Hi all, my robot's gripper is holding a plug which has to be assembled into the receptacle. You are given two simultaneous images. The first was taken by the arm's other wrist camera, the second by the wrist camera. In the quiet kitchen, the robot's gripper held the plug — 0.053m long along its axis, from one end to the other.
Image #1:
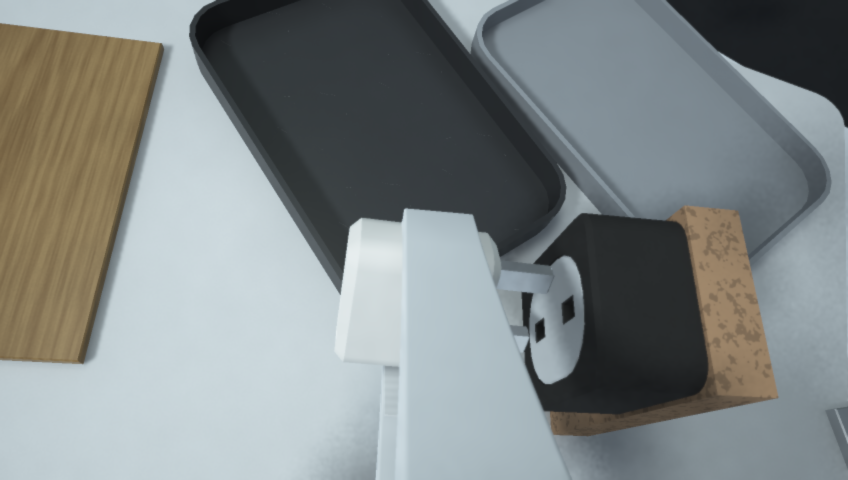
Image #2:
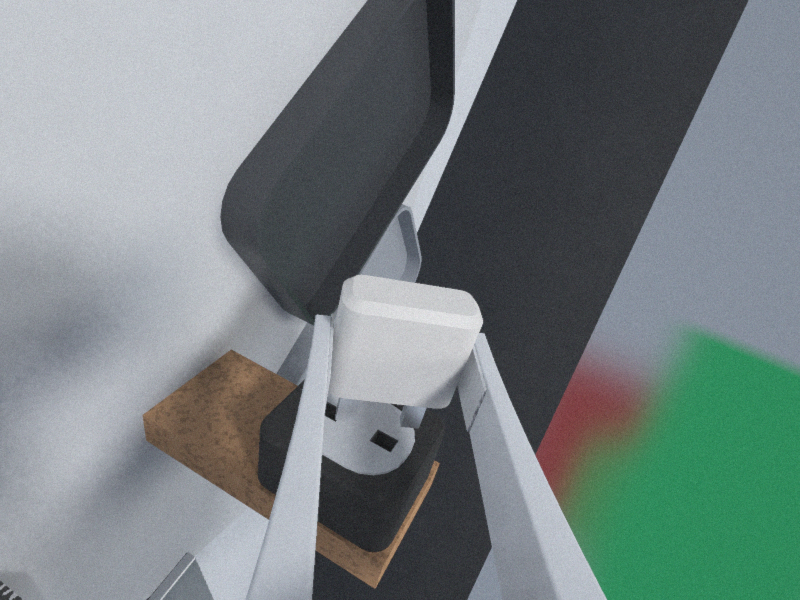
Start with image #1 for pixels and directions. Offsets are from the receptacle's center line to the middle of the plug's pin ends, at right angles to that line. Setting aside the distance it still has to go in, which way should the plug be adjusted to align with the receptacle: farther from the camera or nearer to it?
Farther
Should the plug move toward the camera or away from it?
away
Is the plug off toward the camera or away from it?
toward
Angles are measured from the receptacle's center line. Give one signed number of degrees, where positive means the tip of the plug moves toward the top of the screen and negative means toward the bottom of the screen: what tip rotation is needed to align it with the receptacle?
2
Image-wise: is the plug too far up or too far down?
Too far up
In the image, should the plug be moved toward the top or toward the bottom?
Bottom
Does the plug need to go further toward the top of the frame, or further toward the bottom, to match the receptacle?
Further toward the bottom
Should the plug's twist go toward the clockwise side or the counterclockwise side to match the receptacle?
clockwise
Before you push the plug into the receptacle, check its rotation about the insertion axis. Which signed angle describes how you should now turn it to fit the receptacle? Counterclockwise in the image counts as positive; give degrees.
-31°
